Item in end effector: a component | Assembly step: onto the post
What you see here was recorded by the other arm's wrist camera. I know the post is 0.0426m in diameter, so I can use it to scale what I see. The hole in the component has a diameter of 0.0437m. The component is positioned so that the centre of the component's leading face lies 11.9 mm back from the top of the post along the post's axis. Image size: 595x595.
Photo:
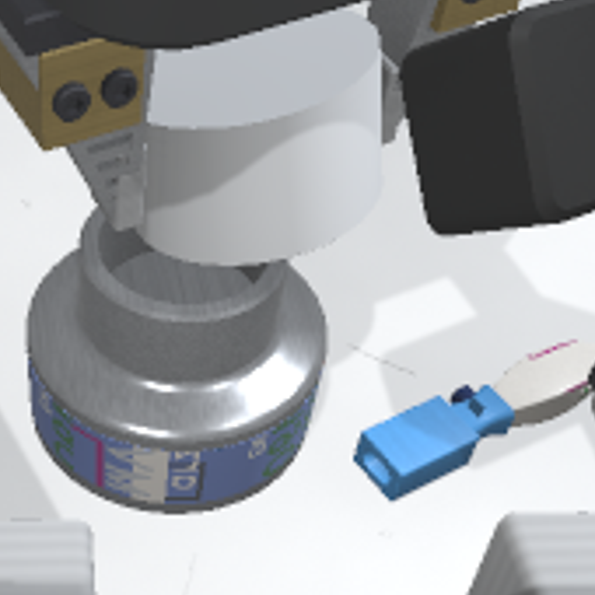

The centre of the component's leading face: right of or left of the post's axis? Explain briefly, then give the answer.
Lower end at (254, 194), post at (184, 243)
Gap along the axis ≈ 11.9 mm
Pushed straight on, it lands at (247, 242)
Its miss has a component of 62.4 px right
Scale that way ≈ 4.99 px/mm
Offset = 62.4 / 4.99 = 12.5 mm
Answer: right

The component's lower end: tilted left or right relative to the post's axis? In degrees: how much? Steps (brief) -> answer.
Lower end at (254, 194)
20 mm back along its center line: (243, 95)
If it were straight, that would be at (268, 102)
The difference has a component of 25.0 px left
At about 5.63 px/mm, that's 25.0 / 5.63 = 4.4 mm
Its tail end leans asin(4.4 / 20) = 13° that way, so its lower end points right
Answer: right, 13 degrees

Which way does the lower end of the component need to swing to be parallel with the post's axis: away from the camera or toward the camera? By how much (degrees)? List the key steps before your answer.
If it were straight, the component would be seen about 52° from end-on
It's seen about 60° from end-on
Its tail end leans 60 - 52 = 8° away from the camera, so its lower end points toward the camera
Answer: away, 8 degrees

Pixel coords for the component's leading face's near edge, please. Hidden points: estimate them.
(244, 266)

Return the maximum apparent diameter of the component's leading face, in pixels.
252 px

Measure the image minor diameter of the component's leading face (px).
129 px

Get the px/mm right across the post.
5.0

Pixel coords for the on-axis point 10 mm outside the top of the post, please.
(187, 202)
